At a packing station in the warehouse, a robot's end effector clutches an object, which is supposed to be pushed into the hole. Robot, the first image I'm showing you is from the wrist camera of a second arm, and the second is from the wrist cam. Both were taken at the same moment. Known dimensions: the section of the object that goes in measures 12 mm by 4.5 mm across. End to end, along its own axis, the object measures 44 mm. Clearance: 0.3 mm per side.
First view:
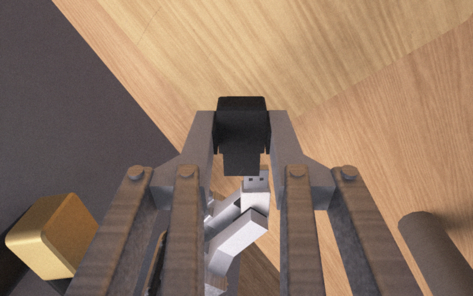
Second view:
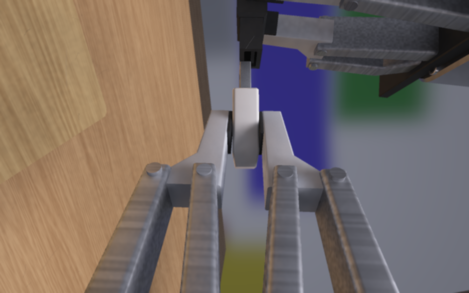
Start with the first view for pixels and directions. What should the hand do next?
Move the object 6.9 mm left and 2.4 mm towards the camera. Then push it straight in.
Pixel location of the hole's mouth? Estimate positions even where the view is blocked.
[241, 169]
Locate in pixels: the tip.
[256, 167]
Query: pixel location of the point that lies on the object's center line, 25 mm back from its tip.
[254, 204]
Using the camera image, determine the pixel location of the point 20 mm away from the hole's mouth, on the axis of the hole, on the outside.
[241, 199]
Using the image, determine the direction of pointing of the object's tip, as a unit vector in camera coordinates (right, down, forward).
[-0.01, -0.84, -0.55]
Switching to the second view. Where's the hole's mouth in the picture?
[250, 59]
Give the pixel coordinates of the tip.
[244, 67]
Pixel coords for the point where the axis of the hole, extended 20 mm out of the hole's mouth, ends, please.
[249, 106]
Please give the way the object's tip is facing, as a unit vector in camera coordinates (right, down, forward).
[0.00, -0.99, 0.16]
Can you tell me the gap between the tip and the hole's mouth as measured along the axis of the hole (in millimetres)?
0.2 mm
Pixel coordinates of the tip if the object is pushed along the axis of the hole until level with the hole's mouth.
[244, 67]
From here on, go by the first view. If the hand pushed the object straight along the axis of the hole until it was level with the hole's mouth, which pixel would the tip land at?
[256, 166]
